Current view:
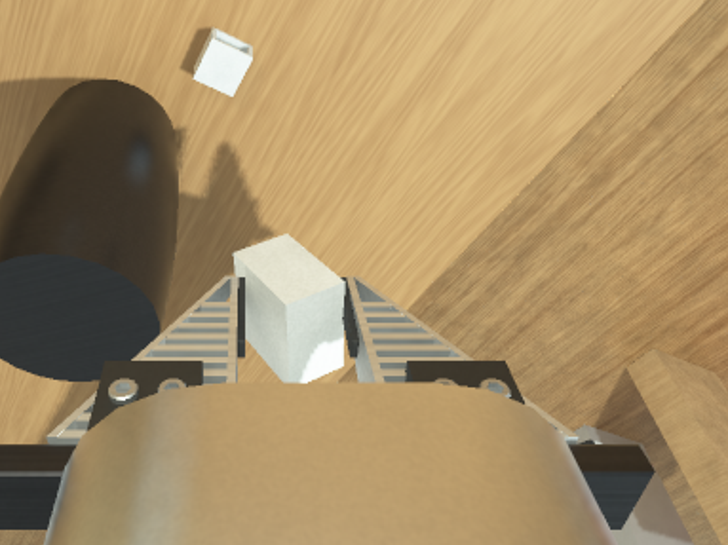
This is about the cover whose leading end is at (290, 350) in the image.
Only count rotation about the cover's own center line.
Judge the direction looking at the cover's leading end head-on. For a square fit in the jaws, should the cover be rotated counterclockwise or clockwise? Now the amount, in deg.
Counterclockwise, 28°
